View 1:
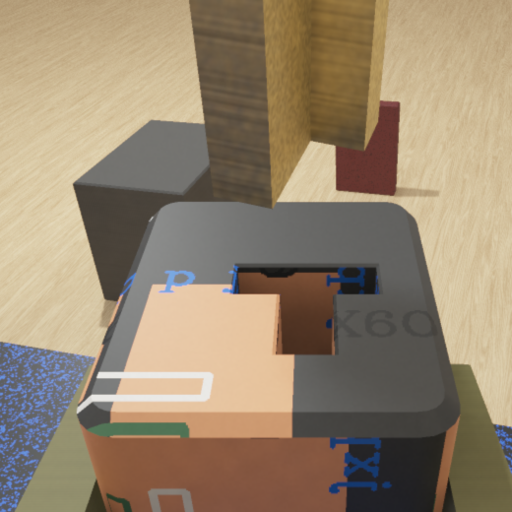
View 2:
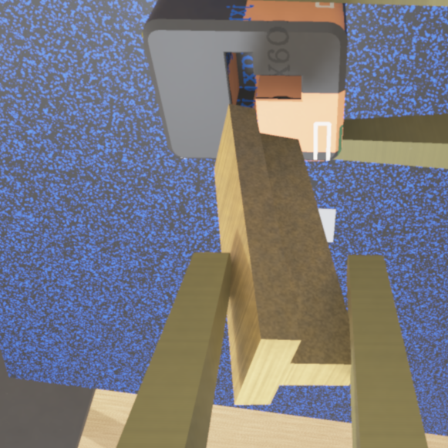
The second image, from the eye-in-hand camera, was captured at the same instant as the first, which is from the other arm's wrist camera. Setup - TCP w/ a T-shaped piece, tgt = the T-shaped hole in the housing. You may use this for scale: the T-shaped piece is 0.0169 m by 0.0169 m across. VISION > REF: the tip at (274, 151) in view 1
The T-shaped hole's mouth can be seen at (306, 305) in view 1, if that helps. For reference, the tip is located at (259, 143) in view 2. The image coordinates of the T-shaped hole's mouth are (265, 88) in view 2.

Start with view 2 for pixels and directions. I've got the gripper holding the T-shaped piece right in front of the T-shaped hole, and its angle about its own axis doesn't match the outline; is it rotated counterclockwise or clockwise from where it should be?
It's rotated 17° clockwise from where it should be.
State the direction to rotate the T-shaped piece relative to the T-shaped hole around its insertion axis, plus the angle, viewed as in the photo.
counterclockwise, 17°
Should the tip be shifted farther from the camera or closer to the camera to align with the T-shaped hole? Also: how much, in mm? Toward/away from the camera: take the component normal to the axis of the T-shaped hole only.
3.0 mm closer
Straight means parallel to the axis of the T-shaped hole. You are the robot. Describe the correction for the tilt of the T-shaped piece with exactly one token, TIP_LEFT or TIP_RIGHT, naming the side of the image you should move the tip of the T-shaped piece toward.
TIP_RIGHT
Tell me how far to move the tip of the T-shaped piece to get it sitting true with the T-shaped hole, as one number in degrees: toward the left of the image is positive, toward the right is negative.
-11°
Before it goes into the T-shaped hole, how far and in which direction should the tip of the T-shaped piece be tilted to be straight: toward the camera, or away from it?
3° toward the camera
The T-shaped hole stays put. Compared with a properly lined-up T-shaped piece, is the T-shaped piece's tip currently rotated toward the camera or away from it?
The tip is rotated 3° away from the camera.
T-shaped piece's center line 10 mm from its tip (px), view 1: (270, 52)
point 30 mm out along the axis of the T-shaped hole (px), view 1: (303, 24)
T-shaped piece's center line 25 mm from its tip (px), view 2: (273, 219)
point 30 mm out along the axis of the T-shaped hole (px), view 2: (254, 165)
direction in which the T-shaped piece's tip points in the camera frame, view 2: [-0.18, -0.71, 0.68]
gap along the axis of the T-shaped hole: 18.4 mm
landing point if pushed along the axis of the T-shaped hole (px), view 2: (265, 99)
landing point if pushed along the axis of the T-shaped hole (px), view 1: (280, 304)
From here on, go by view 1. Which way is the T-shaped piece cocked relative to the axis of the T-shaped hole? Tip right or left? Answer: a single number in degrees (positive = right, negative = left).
0
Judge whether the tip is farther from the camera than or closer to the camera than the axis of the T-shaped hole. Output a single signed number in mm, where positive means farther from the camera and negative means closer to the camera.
+0.3
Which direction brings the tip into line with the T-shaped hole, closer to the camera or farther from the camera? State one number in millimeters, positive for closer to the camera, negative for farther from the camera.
+0.3
